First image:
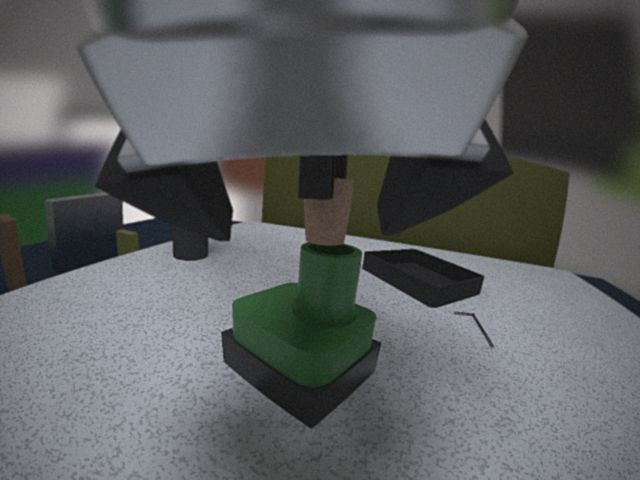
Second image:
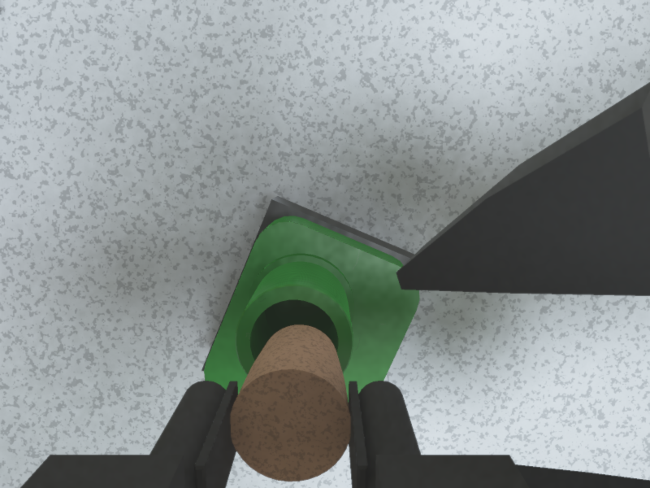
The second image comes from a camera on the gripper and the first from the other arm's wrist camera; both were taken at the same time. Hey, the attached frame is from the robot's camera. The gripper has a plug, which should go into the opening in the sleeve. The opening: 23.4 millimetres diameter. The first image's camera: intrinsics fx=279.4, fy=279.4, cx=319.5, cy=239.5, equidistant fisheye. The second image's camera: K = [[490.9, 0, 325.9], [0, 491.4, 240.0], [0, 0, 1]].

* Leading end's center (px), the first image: (324, 240)
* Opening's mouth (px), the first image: (331, 248)
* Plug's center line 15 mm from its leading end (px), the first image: (327, 210)
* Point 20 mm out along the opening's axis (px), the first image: (335, 209)
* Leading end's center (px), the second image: (299, 360)
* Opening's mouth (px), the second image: (294, 342)
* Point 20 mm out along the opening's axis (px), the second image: (288, 373)
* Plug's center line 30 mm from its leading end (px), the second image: (290, 423)
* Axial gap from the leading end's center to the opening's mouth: 4 mm
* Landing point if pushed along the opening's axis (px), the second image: (300, 355)
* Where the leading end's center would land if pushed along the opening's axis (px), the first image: (324, 248)

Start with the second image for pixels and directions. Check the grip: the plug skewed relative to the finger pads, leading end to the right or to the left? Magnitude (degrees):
0 degrees

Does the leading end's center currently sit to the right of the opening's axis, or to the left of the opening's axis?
Right

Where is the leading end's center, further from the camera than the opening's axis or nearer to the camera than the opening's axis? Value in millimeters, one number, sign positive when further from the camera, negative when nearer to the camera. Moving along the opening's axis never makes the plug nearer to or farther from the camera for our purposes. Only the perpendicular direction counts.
3

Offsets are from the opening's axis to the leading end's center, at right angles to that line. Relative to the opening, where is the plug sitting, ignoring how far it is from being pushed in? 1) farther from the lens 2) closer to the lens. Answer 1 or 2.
1

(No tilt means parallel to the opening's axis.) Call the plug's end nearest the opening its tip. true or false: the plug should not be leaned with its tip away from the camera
false

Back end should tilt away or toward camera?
toward
